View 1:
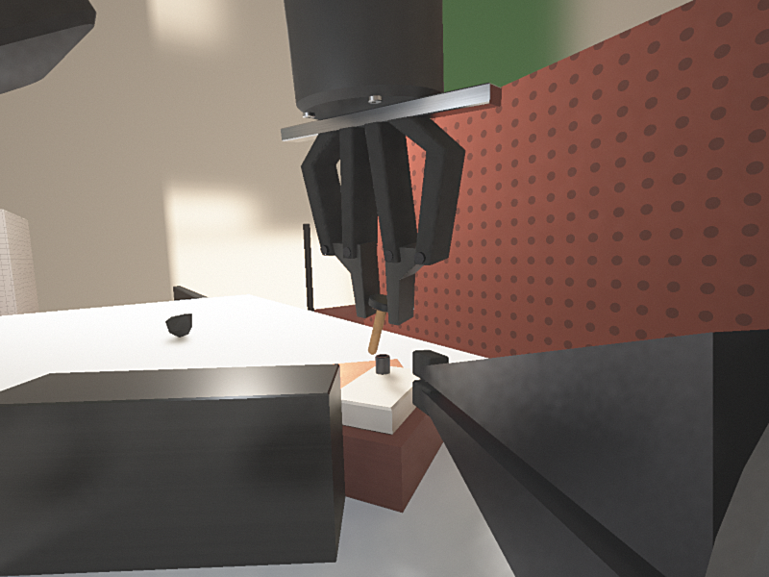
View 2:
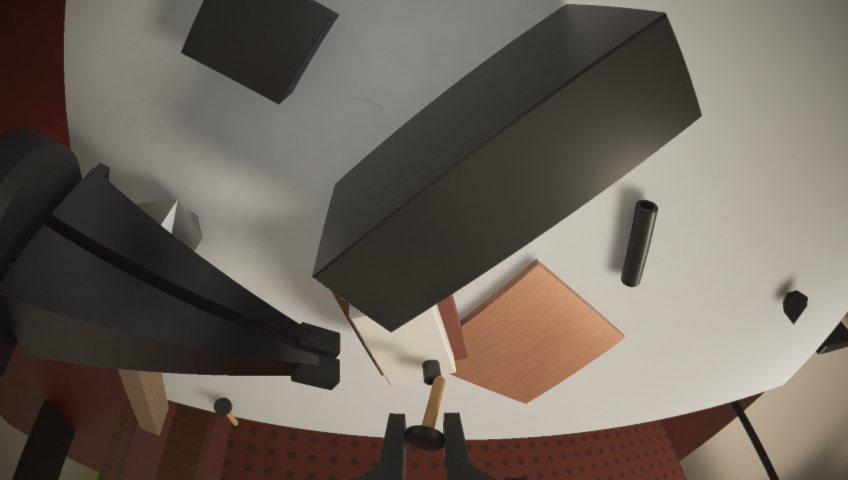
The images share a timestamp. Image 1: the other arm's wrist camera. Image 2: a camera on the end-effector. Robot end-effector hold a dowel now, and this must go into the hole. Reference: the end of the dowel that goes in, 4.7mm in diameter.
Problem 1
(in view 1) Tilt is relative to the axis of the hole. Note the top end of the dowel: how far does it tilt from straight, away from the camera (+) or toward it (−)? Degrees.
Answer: -12.3°
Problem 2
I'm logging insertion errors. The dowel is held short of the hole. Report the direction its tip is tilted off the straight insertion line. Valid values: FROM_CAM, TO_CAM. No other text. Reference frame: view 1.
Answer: FROM_CAM
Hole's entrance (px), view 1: (382, 355)
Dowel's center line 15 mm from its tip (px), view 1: (378, 326)
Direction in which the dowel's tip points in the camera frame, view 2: [0.23, -0.56, 0.80]
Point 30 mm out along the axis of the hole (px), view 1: (380, 296)
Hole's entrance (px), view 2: (432, 381)
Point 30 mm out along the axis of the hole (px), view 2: (441, 448)
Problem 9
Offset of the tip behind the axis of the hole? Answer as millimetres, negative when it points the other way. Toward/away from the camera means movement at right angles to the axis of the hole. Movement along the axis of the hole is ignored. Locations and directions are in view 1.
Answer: -2
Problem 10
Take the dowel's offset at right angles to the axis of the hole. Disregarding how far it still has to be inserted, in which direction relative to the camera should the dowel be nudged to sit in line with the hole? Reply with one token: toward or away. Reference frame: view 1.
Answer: away
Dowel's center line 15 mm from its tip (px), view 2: (432, 409)
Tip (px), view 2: (440, 377)
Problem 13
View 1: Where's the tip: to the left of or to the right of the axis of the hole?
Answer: Left
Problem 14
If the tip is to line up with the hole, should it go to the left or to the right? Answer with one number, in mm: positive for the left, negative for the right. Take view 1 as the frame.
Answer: -5
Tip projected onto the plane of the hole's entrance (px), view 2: (440, 374)
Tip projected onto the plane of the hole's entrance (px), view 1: (371, 357)
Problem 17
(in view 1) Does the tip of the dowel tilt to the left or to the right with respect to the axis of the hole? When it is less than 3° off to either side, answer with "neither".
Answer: Left
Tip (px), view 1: (371, 354)
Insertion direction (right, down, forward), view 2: [-0.09, -0.57, 0.81]
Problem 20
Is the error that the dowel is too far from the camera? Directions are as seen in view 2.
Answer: No
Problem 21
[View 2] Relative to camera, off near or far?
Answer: Near
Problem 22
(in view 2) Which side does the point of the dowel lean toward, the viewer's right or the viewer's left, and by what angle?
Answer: The viewer's right, 18.3°
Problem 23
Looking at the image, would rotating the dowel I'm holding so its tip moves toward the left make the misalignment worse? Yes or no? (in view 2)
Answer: No
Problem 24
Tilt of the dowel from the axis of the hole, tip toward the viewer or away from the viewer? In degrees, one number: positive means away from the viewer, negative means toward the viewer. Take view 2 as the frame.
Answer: +2.1
